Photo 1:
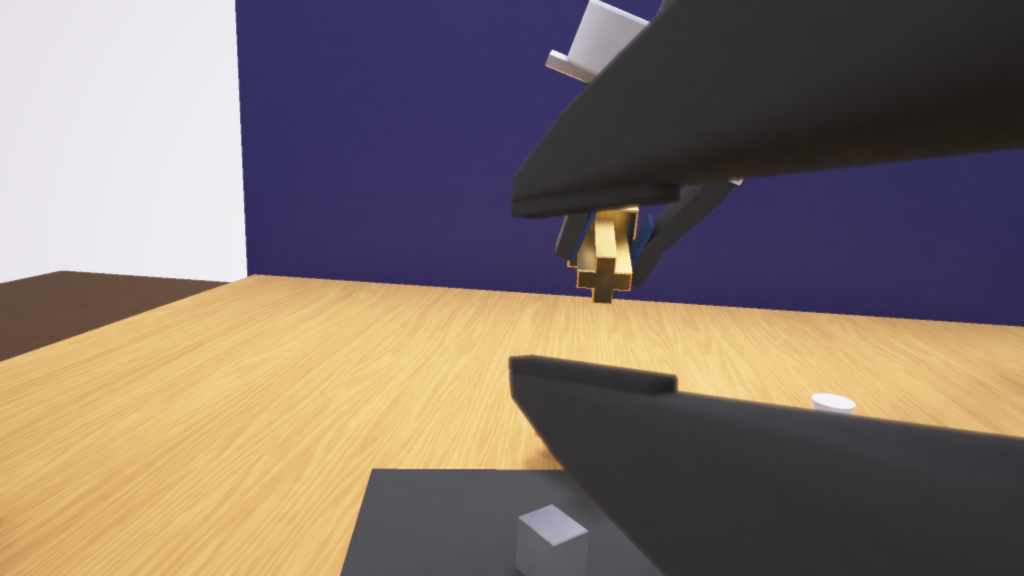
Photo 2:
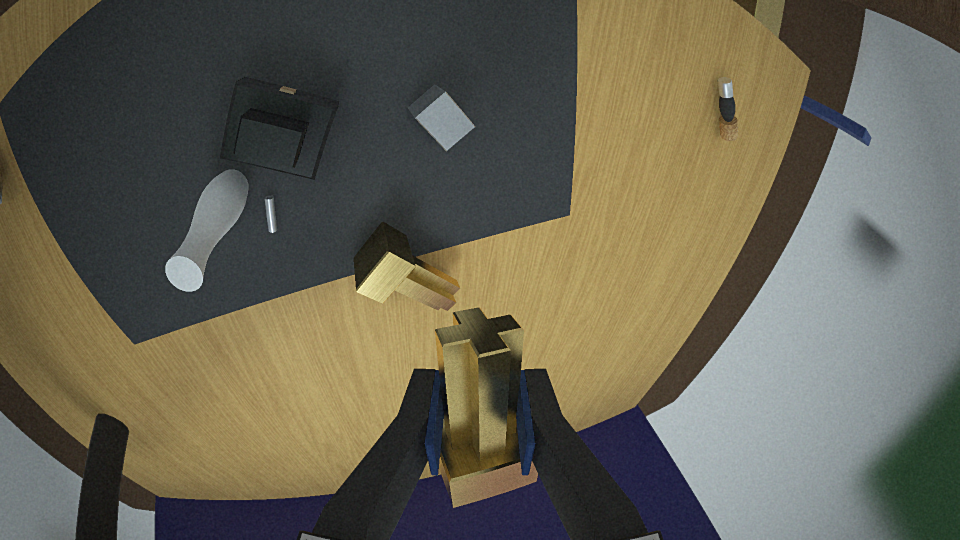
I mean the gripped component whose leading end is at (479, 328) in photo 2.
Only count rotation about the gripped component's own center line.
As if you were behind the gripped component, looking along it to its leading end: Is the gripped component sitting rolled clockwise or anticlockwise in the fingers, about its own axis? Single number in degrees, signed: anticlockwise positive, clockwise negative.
-20

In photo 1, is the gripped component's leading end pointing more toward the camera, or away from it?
toward

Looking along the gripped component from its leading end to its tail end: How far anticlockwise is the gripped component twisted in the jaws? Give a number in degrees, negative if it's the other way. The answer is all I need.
20

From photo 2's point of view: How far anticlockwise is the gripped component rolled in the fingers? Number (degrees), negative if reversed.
20
